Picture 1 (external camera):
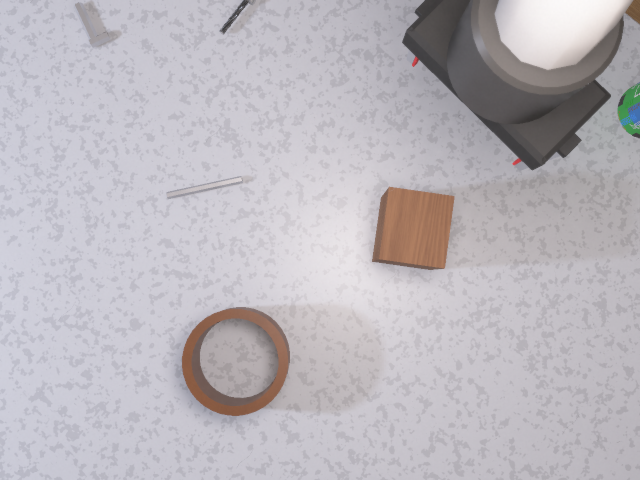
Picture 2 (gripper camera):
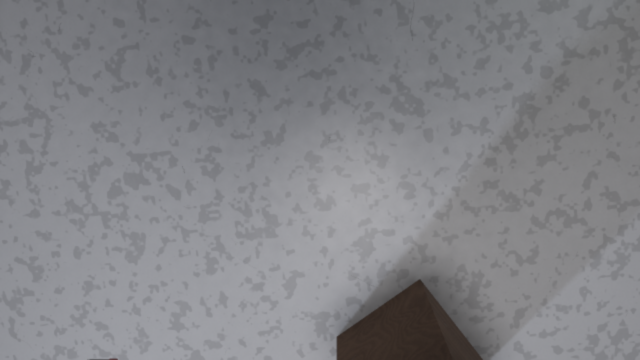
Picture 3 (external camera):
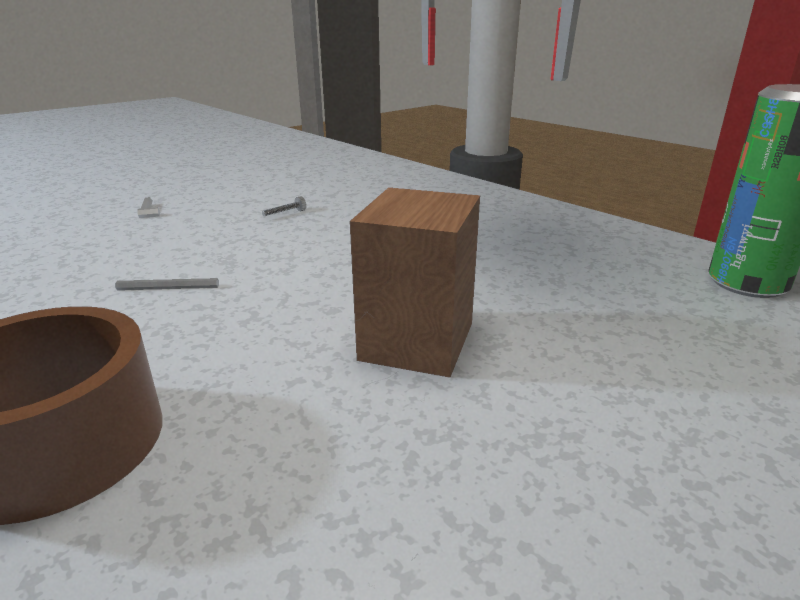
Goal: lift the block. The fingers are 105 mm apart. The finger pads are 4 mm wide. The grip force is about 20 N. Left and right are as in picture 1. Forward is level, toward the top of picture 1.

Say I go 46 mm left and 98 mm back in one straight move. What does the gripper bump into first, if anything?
Nothing
